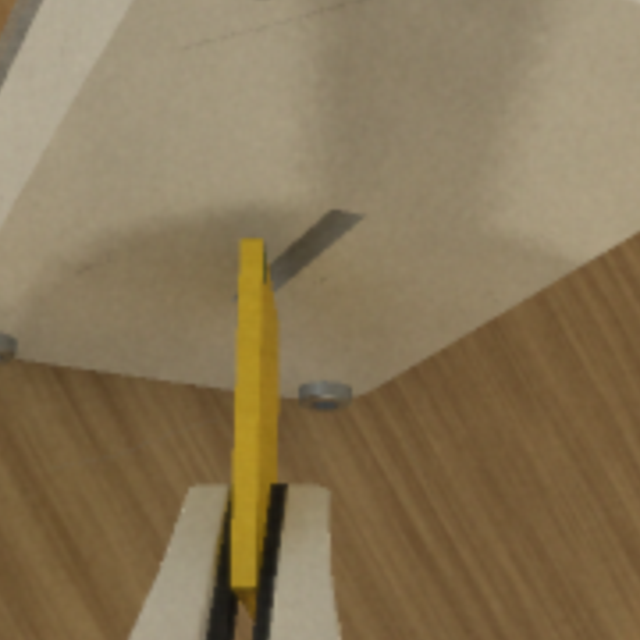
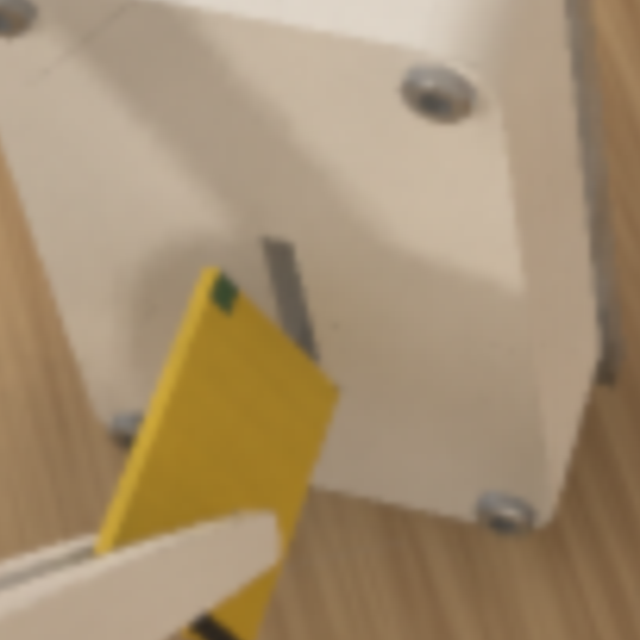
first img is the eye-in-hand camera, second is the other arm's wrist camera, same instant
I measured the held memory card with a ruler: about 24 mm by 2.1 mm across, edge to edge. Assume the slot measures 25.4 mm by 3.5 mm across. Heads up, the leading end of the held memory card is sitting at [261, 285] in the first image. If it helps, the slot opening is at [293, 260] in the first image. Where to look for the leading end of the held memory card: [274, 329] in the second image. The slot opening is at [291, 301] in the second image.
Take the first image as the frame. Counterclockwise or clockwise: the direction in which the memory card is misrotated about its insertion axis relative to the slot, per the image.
counterclockwise
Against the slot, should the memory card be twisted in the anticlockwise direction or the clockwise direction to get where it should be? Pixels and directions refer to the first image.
clockwise
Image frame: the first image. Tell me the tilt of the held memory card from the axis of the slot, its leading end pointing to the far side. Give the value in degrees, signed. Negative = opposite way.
0
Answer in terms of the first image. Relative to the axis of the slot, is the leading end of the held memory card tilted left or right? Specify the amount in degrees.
0°
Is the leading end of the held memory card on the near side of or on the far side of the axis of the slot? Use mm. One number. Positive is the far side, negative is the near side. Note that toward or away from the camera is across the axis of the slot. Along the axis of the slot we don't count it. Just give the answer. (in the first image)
+2.6
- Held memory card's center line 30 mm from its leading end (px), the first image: [255, 587]
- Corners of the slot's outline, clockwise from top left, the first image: [230, 299], [331, 208], [366, 215], [260, 304]
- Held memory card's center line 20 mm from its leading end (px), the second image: [209, 504]
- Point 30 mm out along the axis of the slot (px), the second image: [193, 569]
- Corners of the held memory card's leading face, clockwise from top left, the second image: [203, 267], [219, 266], [342, 389], [326, 390]
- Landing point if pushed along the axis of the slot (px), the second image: [279, 315]
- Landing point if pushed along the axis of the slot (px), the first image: [262, 270]
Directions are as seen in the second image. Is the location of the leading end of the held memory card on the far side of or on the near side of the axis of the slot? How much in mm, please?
Far side, 4.0 mm
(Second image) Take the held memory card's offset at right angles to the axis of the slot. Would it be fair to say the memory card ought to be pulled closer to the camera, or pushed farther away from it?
pulled
